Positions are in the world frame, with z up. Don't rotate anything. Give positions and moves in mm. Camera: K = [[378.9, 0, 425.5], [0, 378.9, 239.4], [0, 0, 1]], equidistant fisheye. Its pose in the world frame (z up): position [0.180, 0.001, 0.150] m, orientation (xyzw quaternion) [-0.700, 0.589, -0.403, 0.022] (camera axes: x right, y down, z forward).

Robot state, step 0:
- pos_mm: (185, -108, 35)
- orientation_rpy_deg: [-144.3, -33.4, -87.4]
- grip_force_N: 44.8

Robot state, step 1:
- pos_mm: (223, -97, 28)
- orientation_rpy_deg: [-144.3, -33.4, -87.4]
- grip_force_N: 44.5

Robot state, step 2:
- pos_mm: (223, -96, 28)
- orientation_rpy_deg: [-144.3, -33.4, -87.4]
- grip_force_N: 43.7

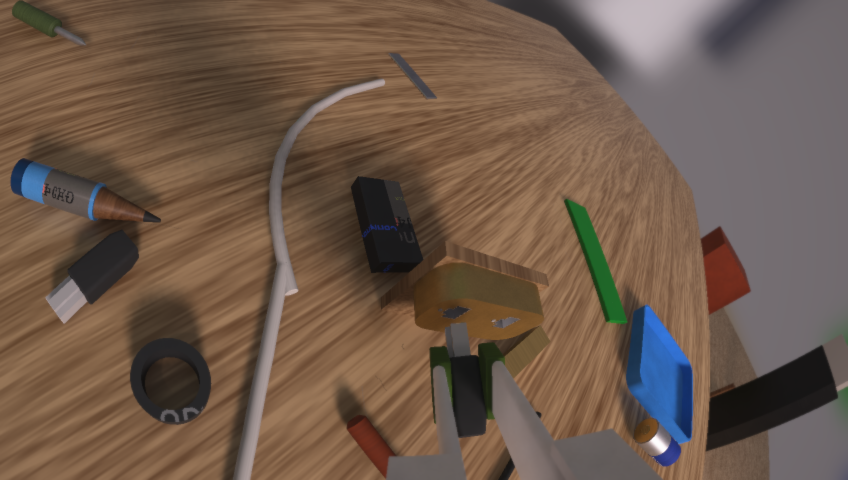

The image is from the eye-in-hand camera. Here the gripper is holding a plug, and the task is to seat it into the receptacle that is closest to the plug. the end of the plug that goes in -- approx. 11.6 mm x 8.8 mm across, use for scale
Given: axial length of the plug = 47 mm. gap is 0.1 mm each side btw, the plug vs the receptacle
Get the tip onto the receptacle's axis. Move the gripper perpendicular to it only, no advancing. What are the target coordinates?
(223, -96, 28)
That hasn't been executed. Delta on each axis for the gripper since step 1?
(0, 1, 0)
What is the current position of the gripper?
(223, -96, 28)
